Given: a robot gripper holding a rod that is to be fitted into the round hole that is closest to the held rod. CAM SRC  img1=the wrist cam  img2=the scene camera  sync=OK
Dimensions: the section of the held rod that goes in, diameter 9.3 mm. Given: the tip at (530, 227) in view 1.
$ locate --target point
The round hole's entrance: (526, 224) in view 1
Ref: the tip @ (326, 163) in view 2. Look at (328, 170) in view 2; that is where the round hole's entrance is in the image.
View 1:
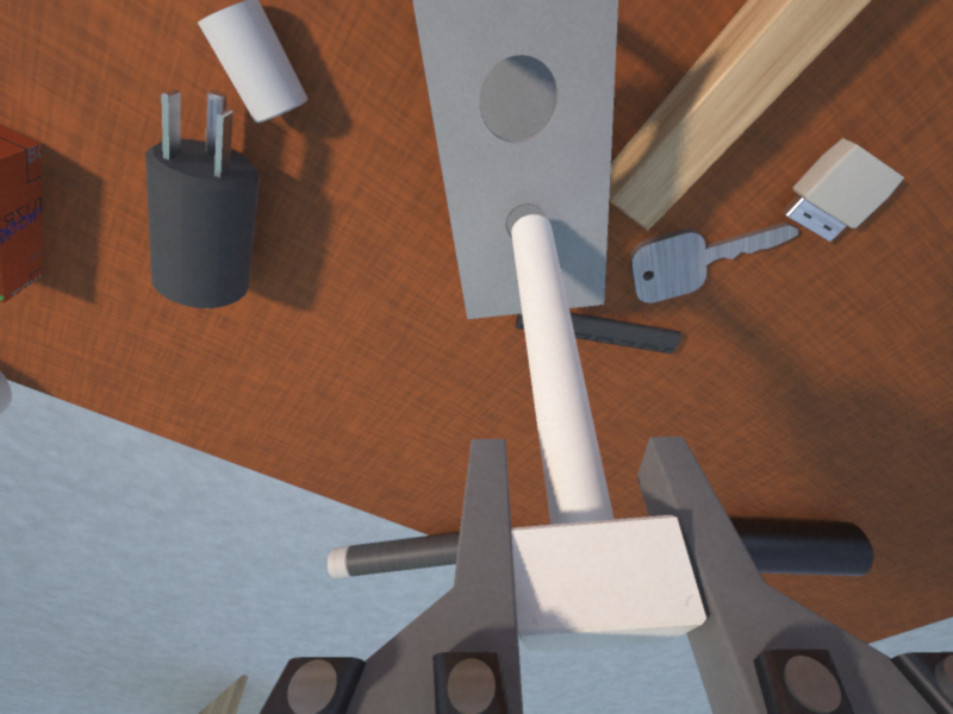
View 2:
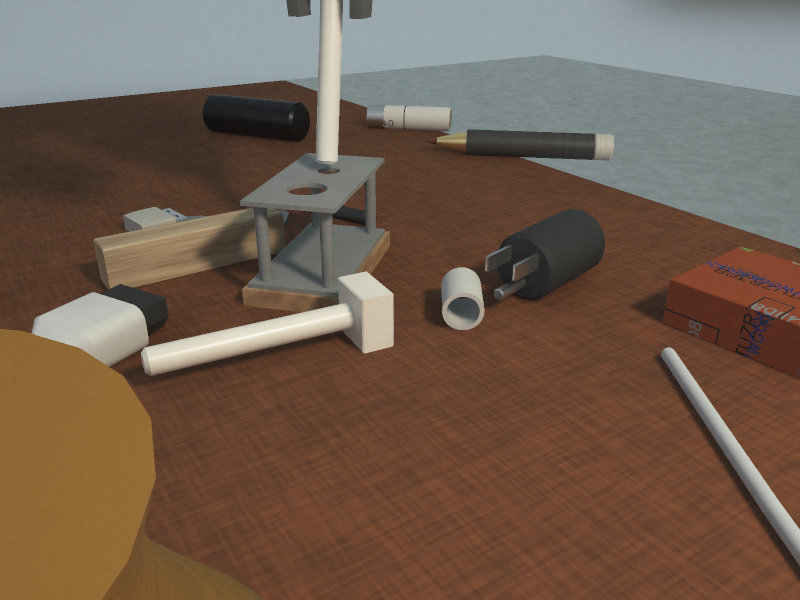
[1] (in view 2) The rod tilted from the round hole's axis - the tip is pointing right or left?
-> left

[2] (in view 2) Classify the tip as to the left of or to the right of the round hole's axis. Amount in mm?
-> left, 0.8 mm

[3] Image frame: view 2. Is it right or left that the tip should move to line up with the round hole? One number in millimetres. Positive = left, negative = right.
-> -0.8

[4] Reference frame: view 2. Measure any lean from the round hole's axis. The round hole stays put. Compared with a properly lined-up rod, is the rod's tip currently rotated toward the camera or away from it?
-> The tip is rotated 13.9° toward the camera.

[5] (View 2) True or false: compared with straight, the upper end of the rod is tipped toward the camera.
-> False
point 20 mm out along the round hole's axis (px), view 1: (535, 264)
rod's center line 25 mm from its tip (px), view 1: (544, 306)
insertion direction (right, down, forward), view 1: [0.00, -0.63, 0.78]
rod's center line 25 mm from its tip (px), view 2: (328, 103)
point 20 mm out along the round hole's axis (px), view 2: (326, 123)
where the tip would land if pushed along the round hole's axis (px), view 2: (326, 170)
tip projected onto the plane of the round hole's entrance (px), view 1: (529, 222)

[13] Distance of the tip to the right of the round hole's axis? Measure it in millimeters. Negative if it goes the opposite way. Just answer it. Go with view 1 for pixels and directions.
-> 0.8

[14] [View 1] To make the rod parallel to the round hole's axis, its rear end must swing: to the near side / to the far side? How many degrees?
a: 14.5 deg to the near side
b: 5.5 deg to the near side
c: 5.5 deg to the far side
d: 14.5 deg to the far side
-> a
